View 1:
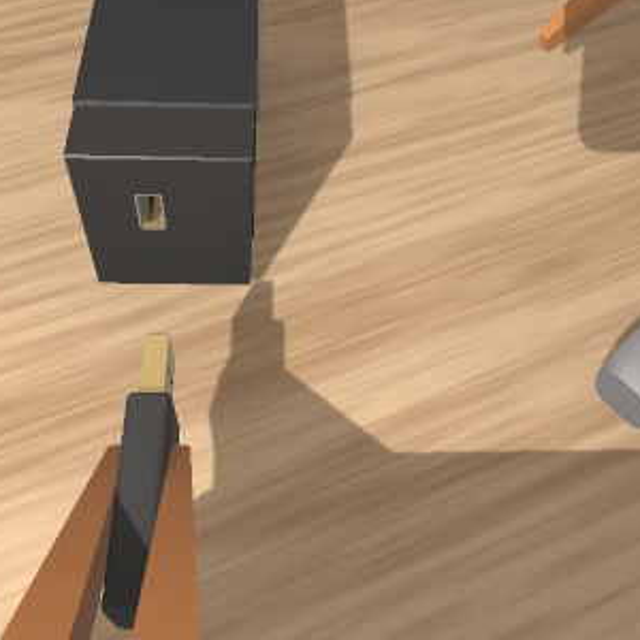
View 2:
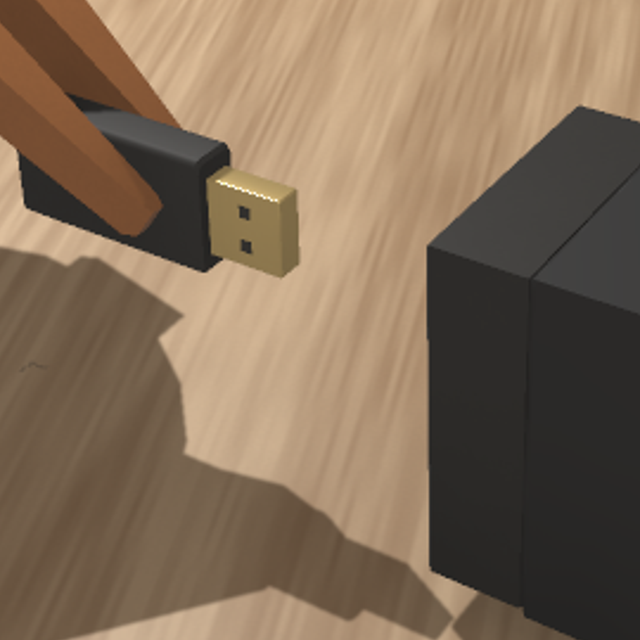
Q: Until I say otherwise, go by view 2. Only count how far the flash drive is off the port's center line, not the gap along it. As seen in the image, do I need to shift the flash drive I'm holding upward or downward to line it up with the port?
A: upward
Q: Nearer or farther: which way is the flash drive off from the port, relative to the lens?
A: Nearer
